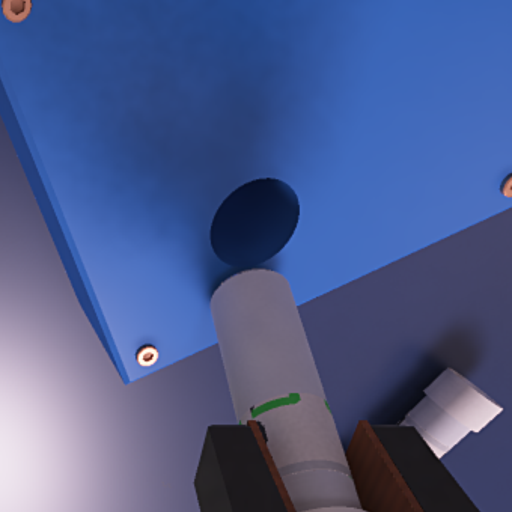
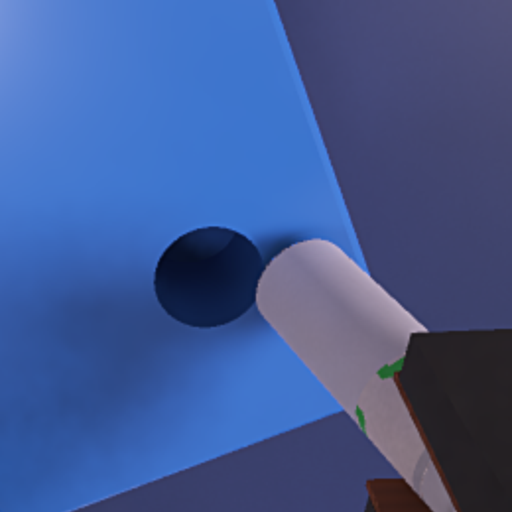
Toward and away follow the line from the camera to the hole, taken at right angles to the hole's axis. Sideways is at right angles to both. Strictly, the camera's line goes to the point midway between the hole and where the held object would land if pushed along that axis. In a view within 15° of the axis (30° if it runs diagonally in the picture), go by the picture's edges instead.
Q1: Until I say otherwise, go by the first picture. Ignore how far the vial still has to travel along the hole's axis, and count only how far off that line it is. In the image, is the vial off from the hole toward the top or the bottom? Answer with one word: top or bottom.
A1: bottom

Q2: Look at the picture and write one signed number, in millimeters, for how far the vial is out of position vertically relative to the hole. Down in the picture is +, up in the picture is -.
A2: +8.6 mm

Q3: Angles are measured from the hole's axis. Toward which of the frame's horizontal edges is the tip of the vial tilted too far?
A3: Toward the top edge

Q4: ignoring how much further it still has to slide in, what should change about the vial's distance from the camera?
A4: make it closer

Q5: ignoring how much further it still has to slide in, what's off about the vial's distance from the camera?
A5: it's too far
